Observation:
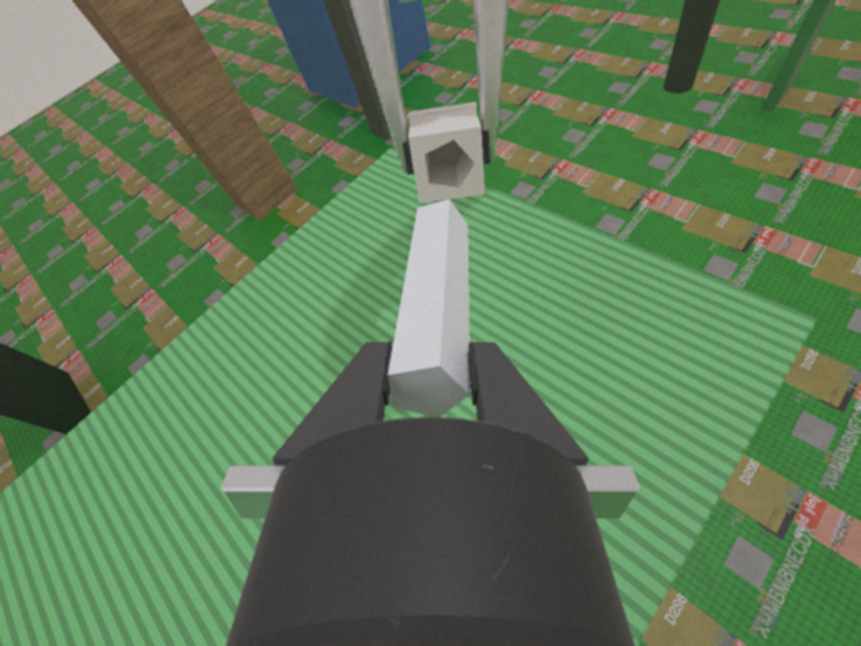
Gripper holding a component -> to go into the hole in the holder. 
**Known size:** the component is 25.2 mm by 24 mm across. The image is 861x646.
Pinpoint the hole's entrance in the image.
(448, 167)
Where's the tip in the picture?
(440, 223)
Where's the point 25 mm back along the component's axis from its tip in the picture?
(437, 251)
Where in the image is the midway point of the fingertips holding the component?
(430, 348)
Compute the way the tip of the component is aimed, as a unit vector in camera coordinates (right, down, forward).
[0.06, -0.67, 0.74]
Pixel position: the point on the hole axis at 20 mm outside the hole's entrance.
(449, 180)
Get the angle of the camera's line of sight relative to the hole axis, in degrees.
19.1
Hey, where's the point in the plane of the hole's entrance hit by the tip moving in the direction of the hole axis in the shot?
(438, 181)
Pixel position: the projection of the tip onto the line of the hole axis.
(452, 207)
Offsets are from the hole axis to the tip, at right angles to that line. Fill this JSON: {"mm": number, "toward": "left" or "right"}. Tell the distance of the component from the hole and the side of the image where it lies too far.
{"mm": 6.2, "toward": "left"}
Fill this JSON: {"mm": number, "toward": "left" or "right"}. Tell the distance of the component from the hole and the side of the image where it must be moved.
{"mm": 6.2, "toward": "right"}
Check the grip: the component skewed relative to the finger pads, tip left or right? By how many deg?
3.4 degrees right
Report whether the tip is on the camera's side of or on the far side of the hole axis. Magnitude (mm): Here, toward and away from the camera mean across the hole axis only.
8.0 mm to the far side
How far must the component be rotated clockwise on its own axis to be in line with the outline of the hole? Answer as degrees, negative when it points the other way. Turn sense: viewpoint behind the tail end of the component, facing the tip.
-7.9
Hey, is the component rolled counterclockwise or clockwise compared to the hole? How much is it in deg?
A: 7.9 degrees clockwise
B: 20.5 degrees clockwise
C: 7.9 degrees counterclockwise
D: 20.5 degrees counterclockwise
A
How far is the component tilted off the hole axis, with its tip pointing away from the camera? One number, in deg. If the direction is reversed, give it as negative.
-2.1
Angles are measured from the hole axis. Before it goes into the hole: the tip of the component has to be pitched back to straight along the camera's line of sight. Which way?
Away from the lens
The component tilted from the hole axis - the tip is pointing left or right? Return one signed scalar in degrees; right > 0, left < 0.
3.6
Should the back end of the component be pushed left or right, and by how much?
Right, 3.6°
